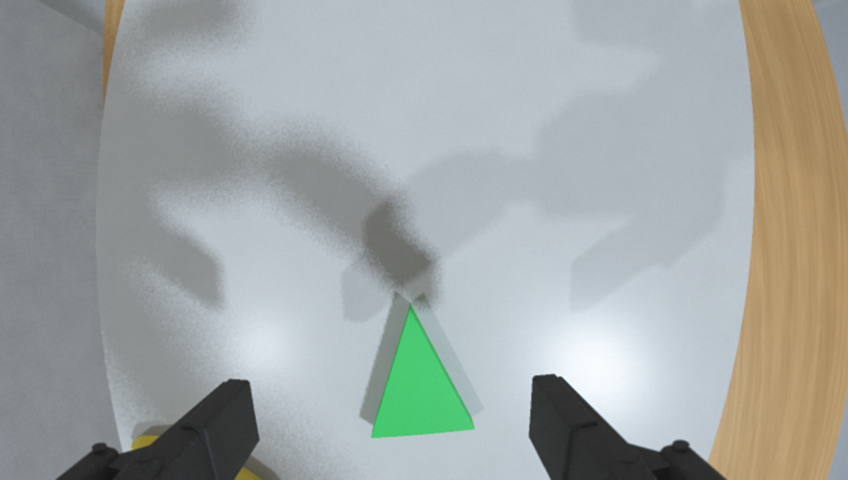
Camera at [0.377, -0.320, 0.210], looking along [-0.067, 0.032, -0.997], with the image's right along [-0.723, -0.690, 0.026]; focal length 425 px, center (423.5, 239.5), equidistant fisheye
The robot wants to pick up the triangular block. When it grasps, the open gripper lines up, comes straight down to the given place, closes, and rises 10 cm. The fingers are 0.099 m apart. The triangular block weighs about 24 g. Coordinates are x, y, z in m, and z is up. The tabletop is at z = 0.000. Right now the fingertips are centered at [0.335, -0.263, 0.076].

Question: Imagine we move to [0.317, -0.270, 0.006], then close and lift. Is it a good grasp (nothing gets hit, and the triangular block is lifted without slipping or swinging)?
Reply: Yes
